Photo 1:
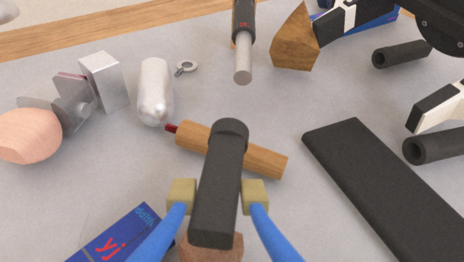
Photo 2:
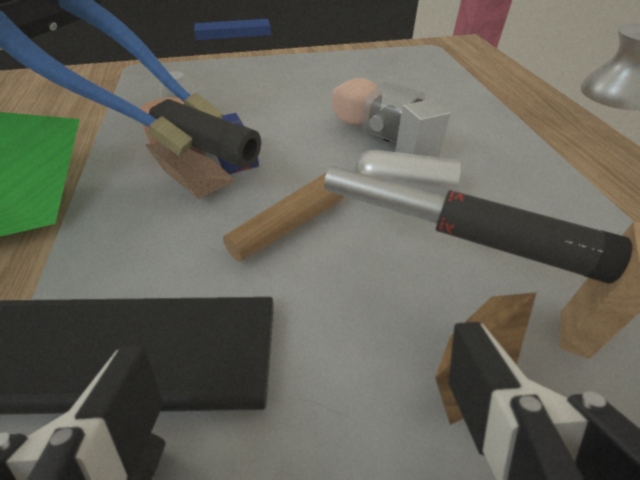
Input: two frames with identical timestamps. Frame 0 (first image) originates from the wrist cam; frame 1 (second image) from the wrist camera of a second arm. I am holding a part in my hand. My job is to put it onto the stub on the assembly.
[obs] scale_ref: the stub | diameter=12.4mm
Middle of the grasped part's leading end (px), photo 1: (230,131)
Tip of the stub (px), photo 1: (242,78)
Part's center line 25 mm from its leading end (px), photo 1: (223,166)
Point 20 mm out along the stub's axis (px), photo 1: (242,97)
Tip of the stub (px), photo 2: (329,178)
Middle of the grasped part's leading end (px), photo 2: (250,149)
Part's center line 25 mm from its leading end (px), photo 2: (213,135)
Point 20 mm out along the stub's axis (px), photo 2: (292,167)
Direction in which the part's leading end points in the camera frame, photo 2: [0.87, 0.39, -0.31]
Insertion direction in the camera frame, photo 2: [0.91, 0.31, -0.29]
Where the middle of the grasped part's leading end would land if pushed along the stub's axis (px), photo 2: (334,173)
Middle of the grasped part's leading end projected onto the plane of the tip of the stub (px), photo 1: (233,79)
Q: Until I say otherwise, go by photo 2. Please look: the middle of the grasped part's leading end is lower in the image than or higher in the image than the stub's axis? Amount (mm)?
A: 2.8 mm higher
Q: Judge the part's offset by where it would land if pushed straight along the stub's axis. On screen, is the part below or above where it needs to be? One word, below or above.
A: above
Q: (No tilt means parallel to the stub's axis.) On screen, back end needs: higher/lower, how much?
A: Lower, 5°
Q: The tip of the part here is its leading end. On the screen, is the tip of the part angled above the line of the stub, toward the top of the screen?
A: No
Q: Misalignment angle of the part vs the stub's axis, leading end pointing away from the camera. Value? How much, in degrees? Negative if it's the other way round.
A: -2
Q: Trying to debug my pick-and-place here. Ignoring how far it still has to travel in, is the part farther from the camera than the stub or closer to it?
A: Farther
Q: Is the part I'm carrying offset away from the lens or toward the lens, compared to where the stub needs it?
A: It's offset away from the lens.
